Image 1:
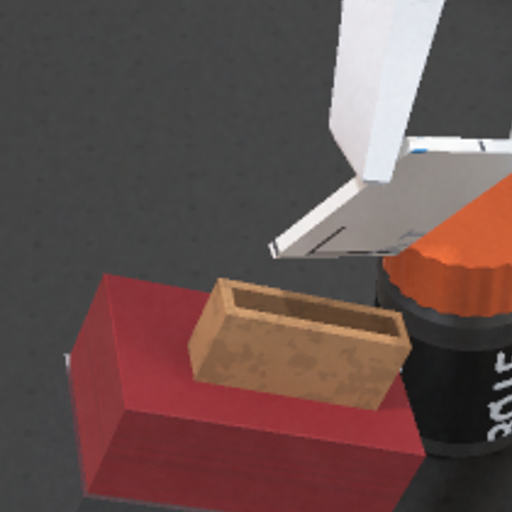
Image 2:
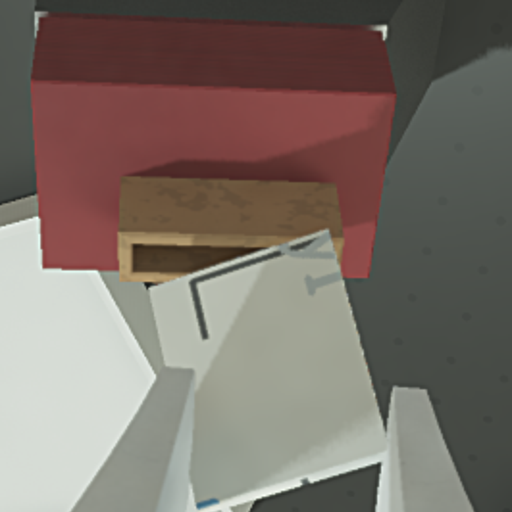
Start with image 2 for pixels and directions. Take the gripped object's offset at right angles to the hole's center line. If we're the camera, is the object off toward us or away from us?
toward us
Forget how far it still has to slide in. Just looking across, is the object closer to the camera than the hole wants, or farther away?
closer
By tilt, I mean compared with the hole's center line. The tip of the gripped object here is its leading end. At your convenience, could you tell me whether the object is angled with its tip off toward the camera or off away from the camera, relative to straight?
Toward
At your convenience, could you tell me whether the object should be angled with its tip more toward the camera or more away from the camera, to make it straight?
Away
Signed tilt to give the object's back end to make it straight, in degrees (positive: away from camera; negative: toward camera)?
-21°
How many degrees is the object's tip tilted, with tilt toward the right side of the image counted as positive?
-9°
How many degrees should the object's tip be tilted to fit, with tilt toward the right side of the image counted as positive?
9°
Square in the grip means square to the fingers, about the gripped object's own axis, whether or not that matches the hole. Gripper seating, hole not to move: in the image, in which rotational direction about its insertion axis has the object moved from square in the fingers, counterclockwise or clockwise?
Counterclockwise
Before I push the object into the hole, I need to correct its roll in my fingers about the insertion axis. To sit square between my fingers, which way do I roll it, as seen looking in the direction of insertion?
Clockwise
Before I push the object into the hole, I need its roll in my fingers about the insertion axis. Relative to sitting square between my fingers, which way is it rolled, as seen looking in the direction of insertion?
Counterclockwise
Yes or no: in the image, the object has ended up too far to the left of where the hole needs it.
No
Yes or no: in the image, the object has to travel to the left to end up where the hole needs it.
Yes
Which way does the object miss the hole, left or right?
right
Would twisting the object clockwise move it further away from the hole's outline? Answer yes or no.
No
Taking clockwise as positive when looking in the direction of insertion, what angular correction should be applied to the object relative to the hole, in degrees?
20°
